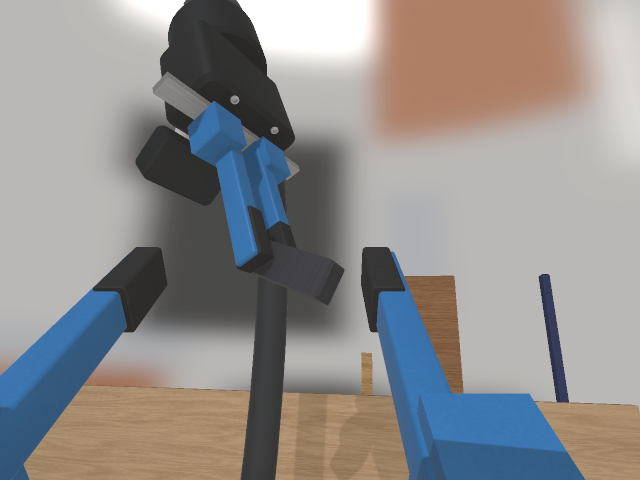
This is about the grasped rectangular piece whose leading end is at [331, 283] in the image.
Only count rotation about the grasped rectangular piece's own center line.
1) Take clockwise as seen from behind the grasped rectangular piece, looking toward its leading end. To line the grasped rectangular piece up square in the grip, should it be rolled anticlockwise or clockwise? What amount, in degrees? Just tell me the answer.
clockwise, 8°
